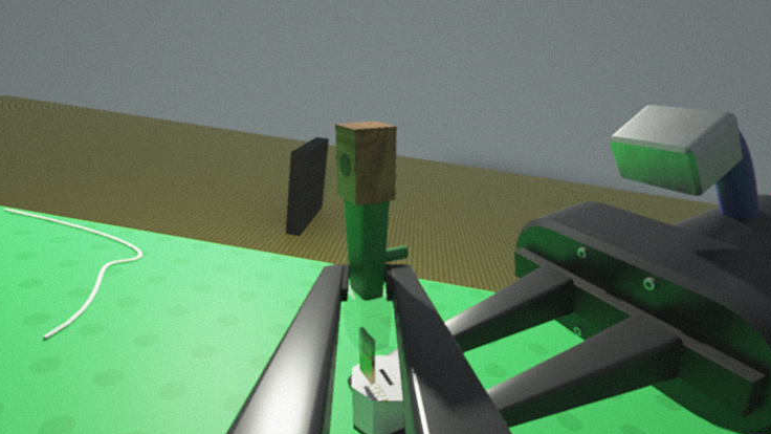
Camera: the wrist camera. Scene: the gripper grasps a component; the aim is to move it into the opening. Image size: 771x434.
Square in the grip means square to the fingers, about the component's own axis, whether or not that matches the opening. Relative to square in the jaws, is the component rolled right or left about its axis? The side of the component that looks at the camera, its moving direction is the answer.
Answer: right
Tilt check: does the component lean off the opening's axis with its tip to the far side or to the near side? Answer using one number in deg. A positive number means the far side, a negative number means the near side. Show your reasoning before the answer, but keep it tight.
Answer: If it were straight, the component would be seen about 51° from end-on
It's seen about 51° from end-on
Its rear end leans 51 - 51 = 0°
Answer: 0
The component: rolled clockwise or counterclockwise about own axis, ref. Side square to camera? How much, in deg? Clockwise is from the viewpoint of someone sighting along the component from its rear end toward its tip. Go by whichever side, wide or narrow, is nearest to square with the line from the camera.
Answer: 26° counterclockwise
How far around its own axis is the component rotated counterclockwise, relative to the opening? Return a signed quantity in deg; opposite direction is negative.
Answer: 4
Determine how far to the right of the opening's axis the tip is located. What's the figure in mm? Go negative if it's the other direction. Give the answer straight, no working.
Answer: -7.1
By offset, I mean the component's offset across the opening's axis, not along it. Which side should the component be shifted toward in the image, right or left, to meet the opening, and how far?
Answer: Right, 7.1 mm
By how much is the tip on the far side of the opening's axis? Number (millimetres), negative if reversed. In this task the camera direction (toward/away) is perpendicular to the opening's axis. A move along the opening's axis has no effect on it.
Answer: -4.7
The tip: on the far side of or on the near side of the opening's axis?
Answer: near side
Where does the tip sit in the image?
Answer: (367, 376)
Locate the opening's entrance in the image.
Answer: (386, 377)
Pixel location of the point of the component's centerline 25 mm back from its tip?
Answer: (366, 317)
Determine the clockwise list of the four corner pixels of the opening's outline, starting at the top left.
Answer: (378, 369), (383, 368), (394, 384), (389, 386)
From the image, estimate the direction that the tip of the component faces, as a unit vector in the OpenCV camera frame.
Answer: [0.01, 0.92, 0.40]
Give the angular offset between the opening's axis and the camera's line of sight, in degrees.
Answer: 51
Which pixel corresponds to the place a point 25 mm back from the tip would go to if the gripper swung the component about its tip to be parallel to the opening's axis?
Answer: (366, 317)
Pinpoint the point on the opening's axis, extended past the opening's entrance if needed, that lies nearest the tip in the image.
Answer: (386, 368)
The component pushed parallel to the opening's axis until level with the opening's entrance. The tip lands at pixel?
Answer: (367, 385)
